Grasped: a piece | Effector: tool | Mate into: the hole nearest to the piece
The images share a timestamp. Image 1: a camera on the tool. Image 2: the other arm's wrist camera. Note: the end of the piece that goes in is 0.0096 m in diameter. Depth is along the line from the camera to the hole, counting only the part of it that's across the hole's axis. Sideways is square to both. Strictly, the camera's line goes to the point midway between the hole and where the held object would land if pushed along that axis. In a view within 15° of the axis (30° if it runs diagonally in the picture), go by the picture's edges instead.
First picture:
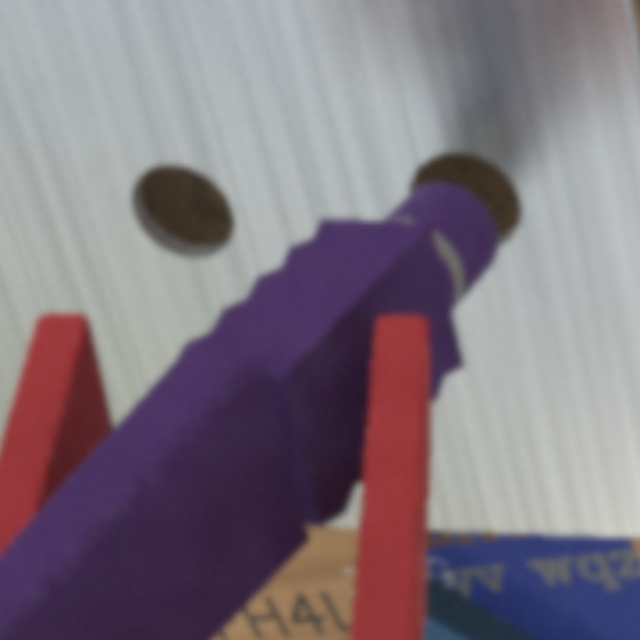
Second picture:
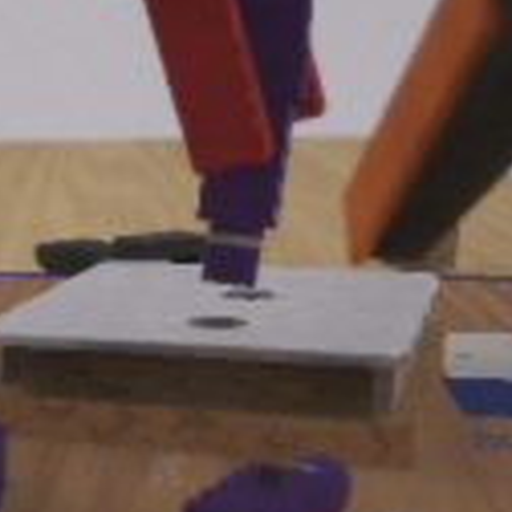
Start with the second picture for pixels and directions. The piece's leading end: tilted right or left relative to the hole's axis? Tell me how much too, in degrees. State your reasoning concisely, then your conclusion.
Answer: Leading end at (227,284)
30 mm back along its center line: (254,112)
If it were straight, that would be at (232,110)
The difference has a component of 22.2 px right
At about 5.93 px/mm, that's 22.2 / 5.93 = 3.7 mm
Its back end leans asin(3.7 / 30) = 7° that way, so its leading end points left
So: left, 7°
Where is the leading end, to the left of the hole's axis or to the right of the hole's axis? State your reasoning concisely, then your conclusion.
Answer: Leading end at (227,284), hole at (217,322)
Gap along the axis ≈ 7.1 mm
Pushed straight in, it lands at (226,324)
Its miss has a component of 9.2 px right
Scale that way ≈ 5.72 px/mm
Offset = 9.2 / 5.72 = 1.6 mm
So: right
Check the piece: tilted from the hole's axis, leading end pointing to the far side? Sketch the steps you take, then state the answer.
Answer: If it were straight, the piece would be seen about 80° from end-on
It's seen about 90° from end-on
Its back end leans 90 - 80 = 10° to the far side, so its leading end points to the near side
So: no
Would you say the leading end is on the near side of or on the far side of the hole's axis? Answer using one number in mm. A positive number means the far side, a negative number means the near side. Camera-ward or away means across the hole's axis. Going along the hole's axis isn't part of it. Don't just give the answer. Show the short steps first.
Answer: The second picture: leading end at (227,284), hole at (217,322)
The first picture: leading end at (451,229), hole at (464,203)
Let g be the gap along the axis, d the offset away from the second picture's camera, and s the offset to the right in the second picture
s ≈ 1.6 mm
In the second picture it looks 6.6 mm out along the axis: 0.98 g + 0.19 d = 6.6
In the first picture it looks -0.1 mm across the axis (right is positive): -0.71 d - 0.7 s = -0.1
Solving: g = 7.0 mm, d = -1.4 mm
So: -1.4
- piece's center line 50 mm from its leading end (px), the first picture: (86,617)
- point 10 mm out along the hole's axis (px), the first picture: (434,266)
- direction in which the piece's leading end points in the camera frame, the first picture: [0.43, -0.33, 0.84]
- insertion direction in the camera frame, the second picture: [0.02, 0.97, 0.25]
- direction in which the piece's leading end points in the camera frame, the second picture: [-0.13, 0.98, 0.12]
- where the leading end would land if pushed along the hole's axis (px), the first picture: (472,185)
